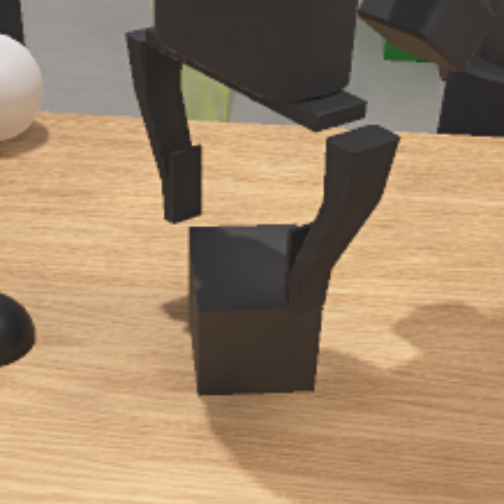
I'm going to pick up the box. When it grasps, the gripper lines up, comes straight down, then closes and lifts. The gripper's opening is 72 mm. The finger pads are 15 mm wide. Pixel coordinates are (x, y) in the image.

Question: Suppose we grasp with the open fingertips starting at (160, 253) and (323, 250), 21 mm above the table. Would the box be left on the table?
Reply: Yes.
